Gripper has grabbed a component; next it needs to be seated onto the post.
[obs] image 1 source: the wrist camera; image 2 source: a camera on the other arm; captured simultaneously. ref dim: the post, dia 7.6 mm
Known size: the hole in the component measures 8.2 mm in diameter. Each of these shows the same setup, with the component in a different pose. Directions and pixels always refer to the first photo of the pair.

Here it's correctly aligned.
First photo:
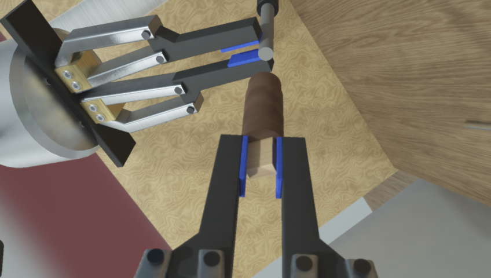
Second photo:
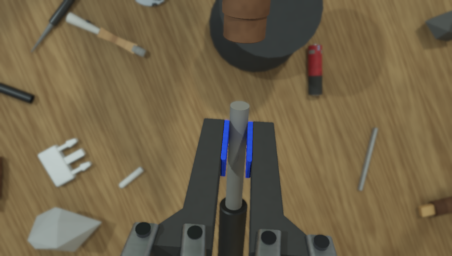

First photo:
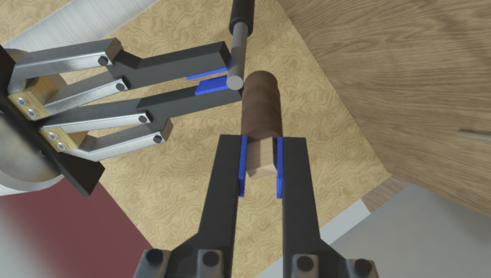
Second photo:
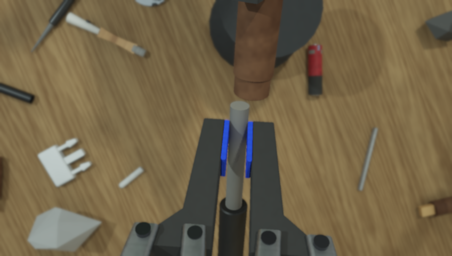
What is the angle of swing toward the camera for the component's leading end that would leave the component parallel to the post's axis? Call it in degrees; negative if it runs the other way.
-0.6

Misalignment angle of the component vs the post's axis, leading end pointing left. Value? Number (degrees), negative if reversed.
1.5
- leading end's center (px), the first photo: (260, 84)
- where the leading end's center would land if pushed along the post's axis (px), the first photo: (260, 83)

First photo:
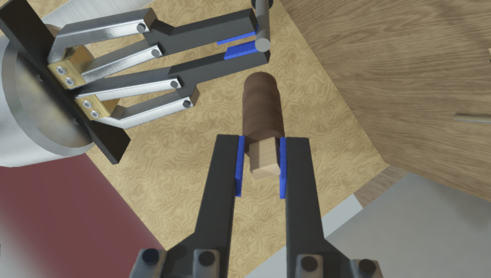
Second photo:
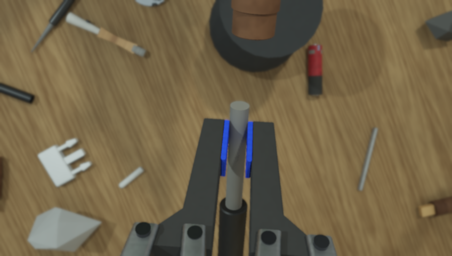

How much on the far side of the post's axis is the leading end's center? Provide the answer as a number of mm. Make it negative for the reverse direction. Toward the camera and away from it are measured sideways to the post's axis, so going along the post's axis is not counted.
3.7

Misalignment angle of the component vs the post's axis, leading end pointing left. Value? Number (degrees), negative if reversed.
2.0
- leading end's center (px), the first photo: (260, 85)
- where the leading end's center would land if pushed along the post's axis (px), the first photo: (260, 51)

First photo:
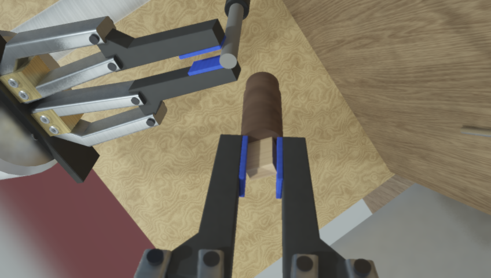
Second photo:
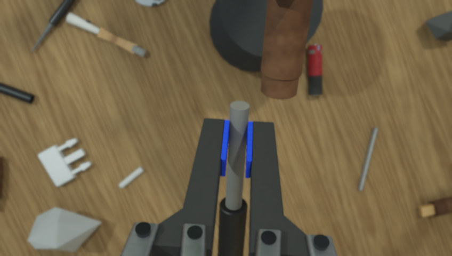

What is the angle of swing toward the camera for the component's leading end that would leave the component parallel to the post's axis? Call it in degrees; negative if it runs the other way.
0.2

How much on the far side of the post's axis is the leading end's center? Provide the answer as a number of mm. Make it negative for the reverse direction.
9.2

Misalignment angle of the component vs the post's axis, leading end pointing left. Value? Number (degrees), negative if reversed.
1.2
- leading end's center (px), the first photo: (262, 85)
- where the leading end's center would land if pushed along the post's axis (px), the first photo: (262, 83)

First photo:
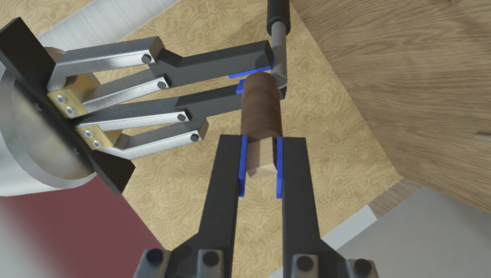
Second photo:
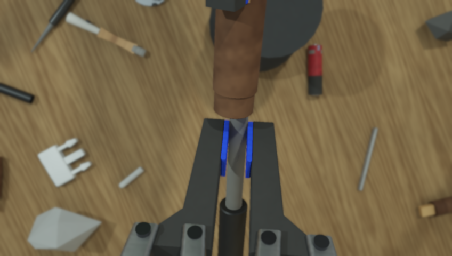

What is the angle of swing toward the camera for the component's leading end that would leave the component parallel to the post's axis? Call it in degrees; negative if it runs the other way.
-0.1

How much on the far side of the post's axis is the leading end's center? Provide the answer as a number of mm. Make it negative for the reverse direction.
0.7

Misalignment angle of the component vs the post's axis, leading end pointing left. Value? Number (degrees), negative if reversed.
2.4
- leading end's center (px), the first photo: (260, 85)
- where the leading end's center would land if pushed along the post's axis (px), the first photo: (260, 82)

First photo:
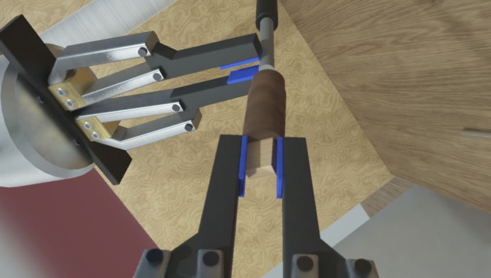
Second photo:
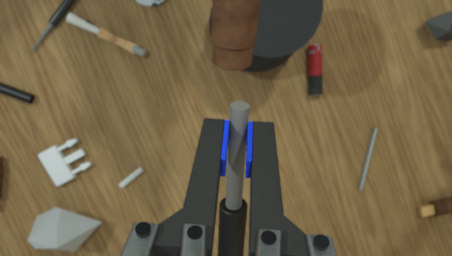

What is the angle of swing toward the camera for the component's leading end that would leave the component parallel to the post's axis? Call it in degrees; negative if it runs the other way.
-2.7

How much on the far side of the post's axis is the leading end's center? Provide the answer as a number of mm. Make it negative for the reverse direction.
-4.6

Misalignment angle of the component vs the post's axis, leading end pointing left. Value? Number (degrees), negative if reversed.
-3.0
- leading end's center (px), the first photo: (268, 82)
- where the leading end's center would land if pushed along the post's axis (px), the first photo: (268, 62)
